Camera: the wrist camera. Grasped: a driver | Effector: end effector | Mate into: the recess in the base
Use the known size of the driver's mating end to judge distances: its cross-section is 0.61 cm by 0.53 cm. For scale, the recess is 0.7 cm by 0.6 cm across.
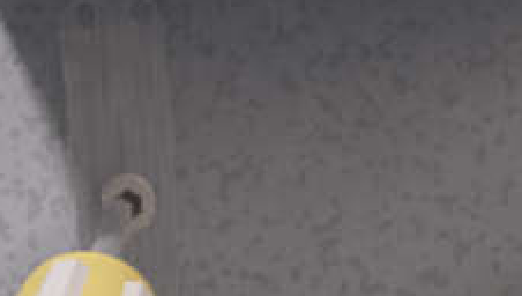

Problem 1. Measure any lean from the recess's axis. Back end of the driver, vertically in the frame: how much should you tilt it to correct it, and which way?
8°, up
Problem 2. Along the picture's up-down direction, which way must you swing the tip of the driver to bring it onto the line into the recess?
Downward
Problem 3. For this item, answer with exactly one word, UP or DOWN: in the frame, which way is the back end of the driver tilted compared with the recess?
DOWN
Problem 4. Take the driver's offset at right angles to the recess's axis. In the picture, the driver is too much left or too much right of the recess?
Too much left
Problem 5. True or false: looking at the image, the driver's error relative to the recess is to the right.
False
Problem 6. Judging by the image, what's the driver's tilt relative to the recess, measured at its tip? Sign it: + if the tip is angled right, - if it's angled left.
6°
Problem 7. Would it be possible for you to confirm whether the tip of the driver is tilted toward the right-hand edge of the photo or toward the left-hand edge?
It is tilted toward the right-hand edge.
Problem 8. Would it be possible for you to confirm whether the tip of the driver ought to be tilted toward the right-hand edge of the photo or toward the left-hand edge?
It ought to be tilted toward the left-hand edge.
